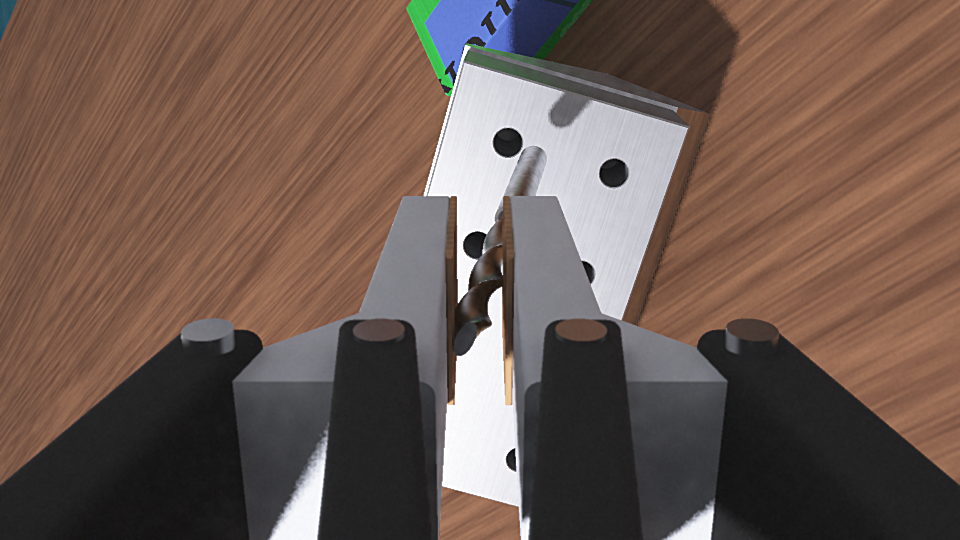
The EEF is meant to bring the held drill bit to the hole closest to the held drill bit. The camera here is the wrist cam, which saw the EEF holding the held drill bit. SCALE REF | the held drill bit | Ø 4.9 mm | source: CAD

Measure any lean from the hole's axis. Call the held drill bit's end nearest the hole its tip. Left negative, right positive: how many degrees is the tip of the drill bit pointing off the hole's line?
7°
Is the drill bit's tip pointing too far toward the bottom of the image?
No
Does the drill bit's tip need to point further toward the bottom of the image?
Yes
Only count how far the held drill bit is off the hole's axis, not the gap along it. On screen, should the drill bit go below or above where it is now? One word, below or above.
above
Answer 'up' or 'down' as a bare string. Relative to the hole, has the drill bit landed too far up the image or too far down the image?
down
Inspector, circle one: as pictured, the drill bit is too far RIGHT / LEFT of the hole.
Right
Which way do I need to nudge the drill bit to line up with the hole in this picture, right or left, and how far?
Left, 4.6 mm
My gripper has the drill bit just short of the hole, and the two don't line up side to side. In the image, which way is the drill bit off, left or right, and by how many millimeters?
Right, 4.6 mm
